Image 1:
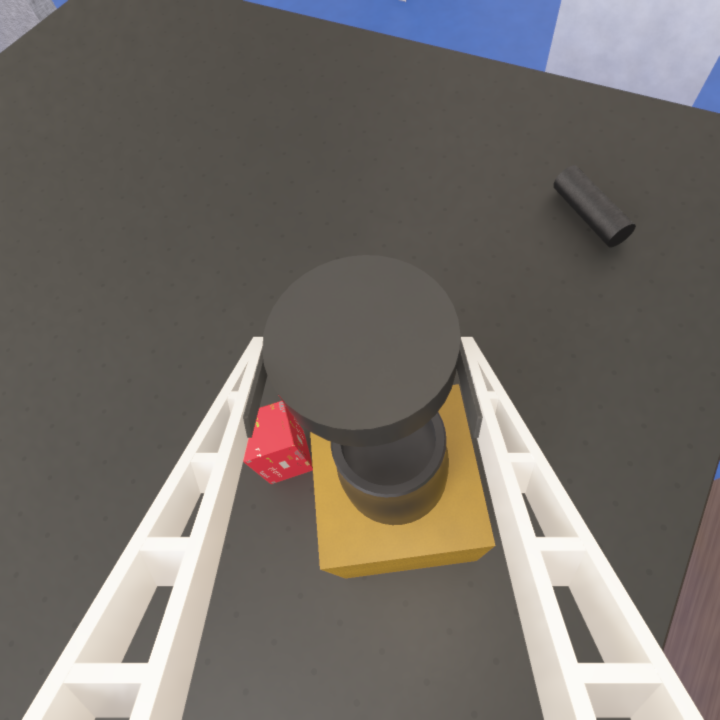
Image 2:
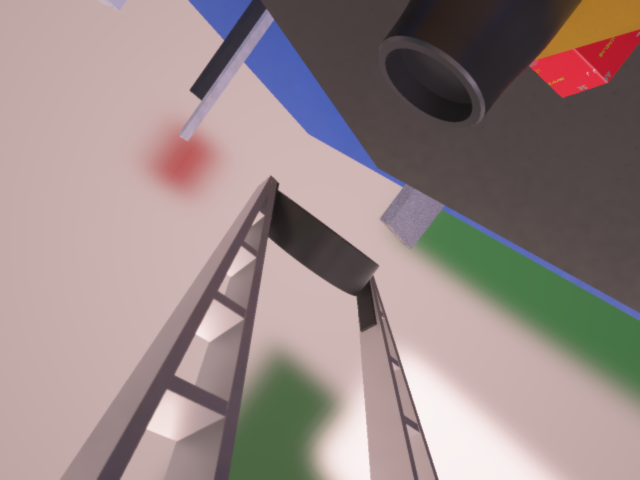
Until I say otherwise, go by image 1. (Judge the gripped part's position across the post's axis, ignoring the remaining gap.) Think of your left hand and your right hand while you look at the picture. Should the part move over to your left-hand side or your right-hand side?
It should move over to the right-hand side.
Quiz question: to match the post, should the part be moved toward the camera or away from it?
Toward it
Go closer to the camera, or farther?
Closer.
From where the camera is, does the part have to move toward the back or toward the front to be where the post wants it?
front
